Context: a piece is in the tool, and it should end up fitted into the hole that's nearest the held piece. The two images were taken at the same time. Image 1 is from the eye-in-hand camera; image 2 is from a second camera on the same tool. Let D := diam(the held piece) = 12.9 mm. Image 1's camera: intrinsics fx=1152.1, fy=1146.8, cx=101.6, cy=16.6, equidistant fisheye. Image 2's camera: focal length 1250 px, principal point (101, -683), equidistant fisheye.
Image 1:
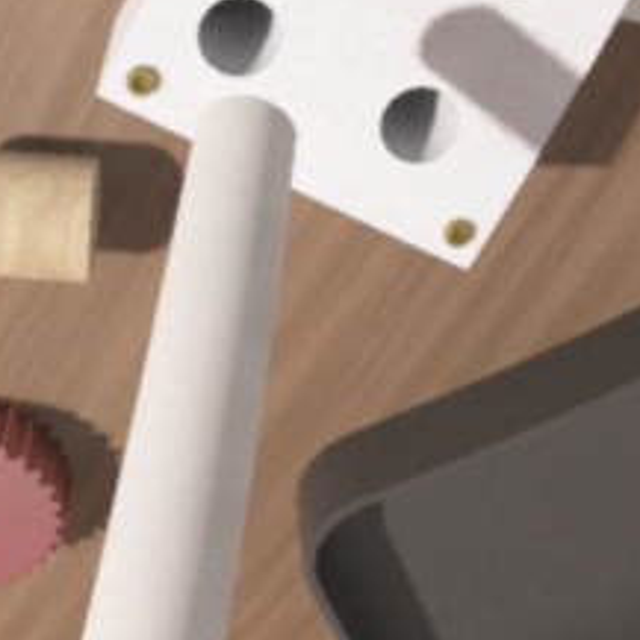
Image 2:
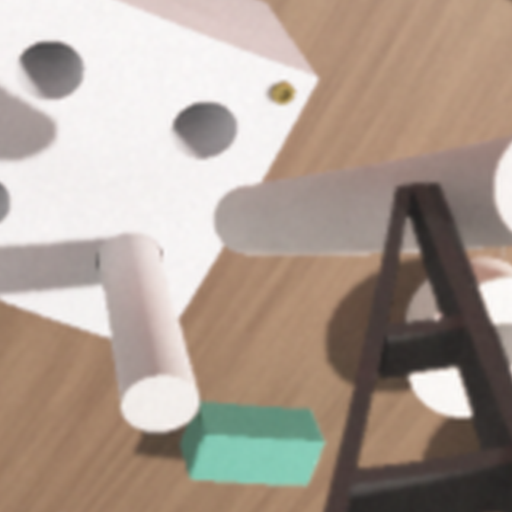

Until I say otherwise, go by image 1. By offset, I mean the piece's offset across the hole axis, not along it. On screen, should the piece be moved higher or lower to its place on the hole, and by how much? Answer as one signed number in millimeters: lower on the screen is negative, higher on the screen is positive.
+0.9 mm

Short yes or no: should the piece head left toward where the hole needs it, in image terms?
No

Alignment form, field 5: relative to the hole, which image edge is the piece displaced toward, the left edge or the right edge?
Left edge

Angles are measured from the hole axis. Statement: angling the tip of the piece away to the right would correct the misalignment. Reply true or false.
false

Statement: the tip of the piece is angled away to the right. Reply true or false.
true

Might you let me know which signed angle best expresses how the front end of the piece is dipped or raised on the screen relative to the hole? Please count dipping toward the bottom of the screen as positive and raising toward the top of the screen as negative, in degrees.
-27.6°

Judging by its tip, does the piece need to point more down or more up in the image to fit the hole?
down

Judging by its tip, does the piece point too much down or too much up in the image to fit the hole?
up
